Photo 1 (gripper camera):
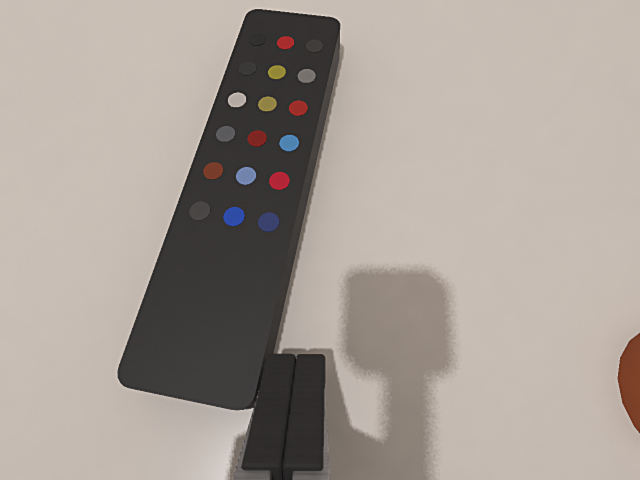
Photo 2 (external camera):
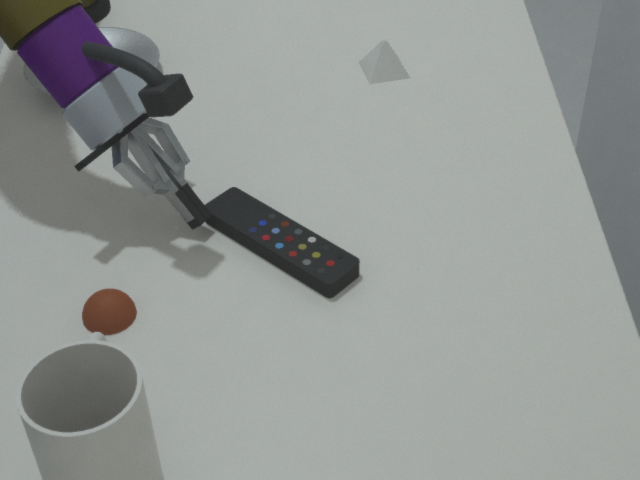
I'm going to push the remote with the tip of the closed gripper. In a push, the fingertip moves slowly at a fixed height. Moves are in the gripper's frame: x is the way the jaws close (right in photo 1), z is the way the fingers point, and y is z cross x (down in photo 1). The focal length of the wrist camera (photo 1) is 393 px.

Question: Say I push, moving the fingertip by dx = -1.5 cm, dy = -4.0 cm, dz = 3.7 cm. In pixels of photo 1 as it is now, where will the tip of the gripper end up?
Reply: (258, 211)

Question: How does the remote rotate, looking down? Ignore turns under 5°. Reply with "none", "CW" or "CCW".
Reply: CW

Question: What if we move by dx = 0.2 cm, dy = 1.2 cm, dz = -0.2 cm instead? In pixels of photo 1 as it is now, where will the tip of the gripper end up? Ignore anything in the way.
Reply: (303, 411)

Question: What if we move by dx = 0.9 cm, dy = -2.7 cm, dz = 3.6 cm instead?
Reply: (327, 245)
